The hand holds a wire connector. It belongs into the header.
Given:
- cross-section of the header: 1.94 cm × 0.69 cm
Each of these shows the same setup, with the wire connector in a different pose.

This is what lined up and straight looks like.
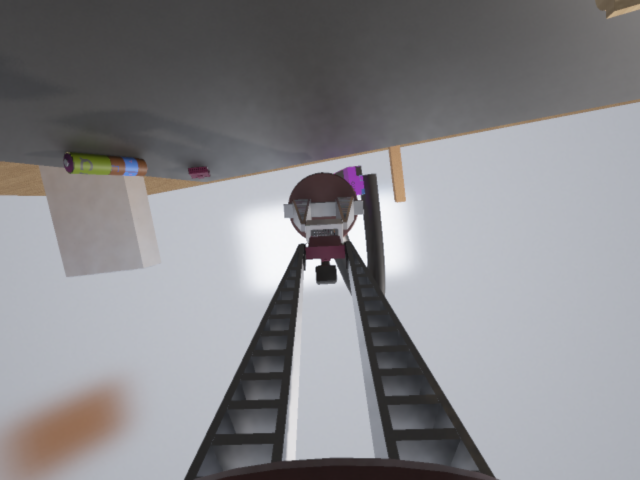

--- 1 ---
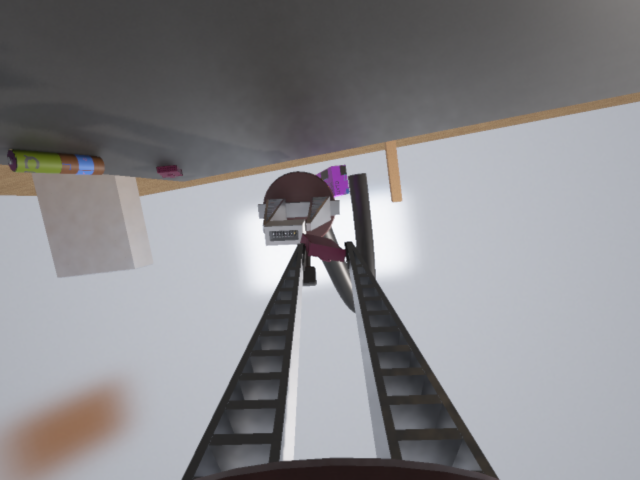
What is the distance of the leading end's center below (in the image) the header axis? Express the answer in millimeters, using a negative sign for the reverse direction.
0.8
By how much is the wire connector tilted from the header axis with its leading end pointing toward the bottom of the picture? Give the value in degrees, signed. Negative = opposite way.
-0.8
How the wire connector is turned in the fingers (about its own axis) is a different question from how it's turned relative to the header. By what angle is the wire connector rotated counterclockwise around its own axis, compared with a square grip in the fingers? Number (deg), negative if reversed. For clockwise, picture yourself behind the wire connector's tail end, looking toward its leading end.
-17.4
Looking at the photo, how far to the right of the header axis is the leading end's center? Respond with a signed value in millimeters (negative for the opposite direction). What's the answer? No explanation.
21.2
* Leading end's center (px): [315, 240]
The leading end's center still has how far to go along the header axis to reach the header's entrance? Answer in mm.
Hard to tell when looking along the axis: roughly 0 to 18 mm. A side view would help.

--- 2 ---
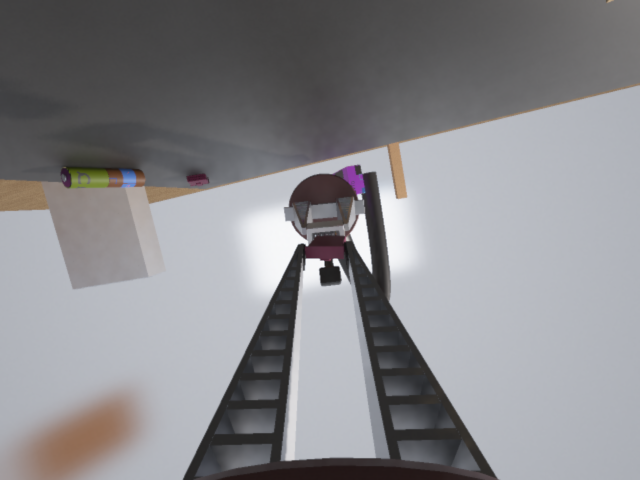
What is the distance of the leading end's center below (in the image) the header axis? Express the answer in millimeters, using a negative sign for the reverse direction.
-1.5
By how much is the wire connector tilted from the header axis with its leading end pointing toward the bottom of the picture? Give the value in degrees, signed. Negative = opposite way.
-0.6
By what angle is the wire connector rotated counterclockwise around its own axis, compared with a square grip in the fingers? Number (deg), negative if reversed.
0.0
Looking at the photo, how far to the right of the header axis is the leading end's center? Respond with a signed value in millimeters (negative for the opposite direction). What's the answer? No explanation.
2.8
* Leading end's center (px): [330, 240]
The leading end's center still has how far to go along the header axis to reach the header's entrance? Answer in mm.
Hard to tell when looking along the axis: roughly 5 to 25 mm. A side view would help.

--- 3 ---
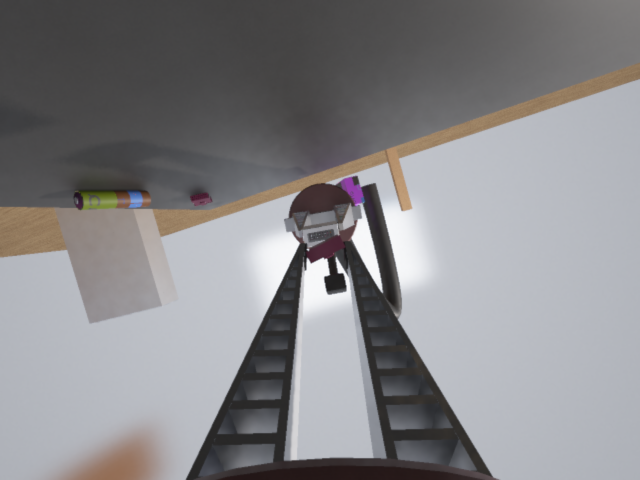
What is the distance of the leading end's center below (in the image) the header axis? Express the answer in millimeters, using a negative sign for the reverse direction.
2.3
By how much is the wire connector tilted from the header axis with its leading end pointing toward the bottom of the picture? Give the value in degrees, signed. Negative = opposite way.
5.0
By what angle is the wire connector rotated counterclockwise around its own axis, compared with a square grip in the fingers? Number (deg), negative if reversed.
24.1
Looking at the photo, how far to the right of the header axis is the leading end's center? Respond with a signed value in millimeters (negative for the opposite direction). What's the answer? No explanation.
3.9
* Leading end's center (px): [326, 245]
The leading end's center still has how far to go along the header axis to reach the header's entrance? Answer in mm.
Hard to tell when looking along the axis: roughly 12 to 34 mm. A side view would help.

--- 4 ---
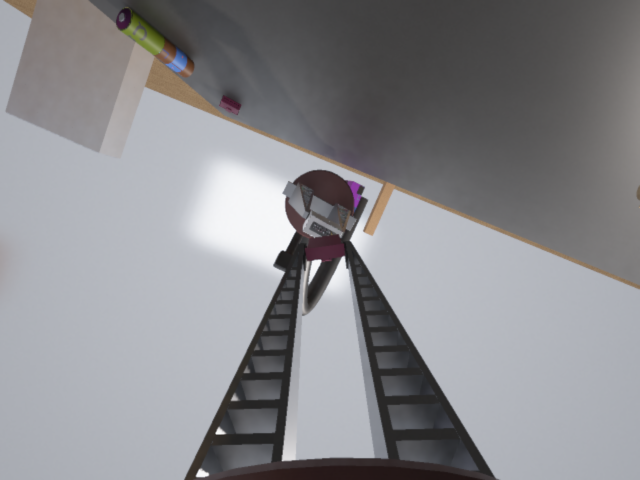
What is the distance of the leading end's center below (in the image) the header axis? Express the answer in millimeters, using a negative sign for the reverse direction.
0.1
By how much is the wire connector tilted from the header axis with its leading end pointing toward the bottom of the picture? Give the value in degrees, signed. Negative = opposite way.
1.1
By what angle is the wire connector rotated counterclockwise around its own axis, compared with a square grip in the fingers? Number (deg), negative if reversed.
5.4
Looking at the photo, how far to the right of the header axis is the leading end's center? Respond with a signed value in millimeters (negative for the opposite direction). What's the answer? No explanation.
0.1
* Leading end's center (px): [324, 240]
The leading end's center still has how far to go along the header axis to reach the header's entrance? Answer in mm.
Hard to tell when looking along the axis: roughly 13 to 35 mm. A side view would help.

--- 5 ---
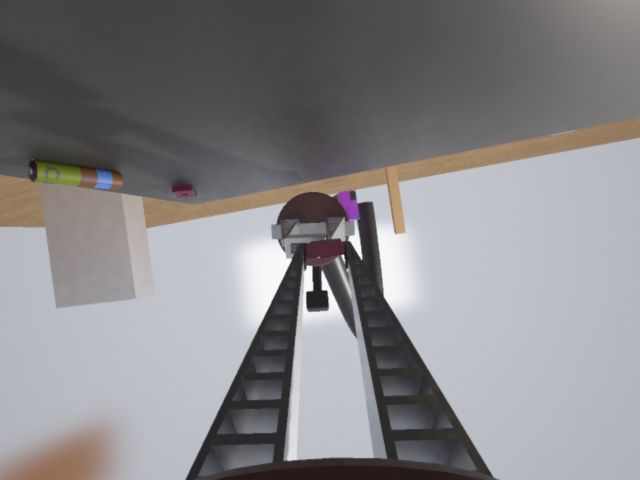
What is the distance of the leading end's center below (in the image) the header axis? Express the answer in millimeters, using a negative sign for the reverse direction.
-2.2
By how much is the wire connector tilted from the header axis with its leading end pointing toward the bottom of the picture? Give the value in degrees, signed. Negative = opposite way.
1.3
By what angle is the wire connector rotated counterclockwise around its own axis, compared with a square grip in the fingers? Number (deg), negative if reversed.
3.8
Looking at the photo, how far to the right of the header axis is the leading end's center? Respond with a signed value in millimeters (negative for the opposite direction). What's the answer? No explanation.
12.8
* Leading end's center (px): [325, 244]
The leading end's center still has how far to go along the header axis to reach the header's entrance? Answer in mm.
Hard to tell when looking along the axis: roughly 0 to 8 mm. A side view would help.

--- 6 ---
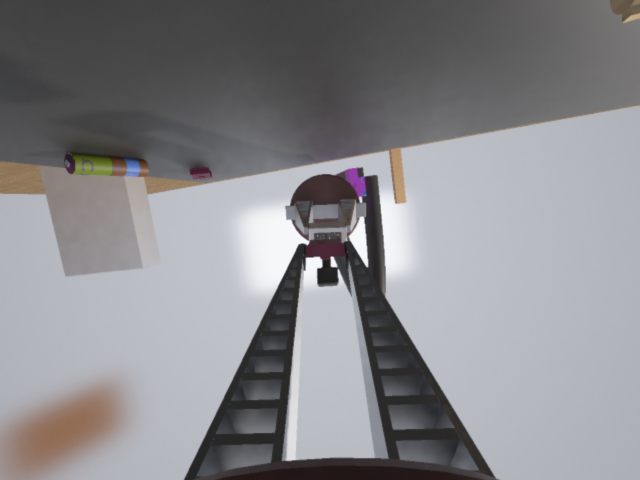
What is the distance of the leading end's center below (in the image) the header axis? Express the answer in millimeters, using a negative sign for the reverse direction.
0.4
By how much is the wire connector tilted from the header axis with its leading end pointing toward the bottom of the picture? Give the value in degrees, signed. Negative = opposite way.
6.6
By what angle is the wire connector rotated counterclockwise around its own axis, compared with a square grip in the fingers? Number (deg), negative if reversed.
0.0
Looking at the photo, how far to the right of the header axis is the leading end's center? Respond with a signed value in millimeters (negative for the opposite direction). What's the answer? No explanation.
-2.1
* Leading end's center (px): [325, 244]
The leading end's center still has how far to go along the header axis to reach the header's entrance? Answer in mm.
Hard to tell when looking along the axis: roughly 5 to 26 mm. A side view would help.

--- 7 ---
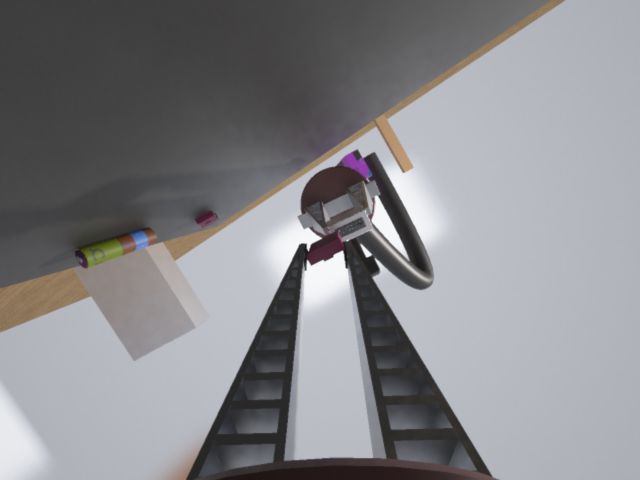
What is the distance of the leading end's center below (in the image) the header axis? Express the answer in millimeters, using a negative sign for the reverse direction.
7.8
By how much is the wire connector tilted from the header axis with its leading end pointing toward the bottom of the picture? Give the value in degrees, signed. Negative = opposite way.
0.7
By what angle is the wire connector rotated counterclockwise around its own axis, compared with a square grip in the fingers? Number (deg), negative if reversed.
24.4
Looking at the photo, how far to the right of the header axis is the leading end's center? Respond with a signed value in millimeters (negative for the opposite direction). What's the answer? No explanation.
-15.3
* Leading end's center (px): [326, 241]
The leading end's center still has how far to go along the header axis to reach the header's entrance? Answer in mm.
Hard to tell when looking along the axis: roughly 0 to 10 mm. A side view would help.
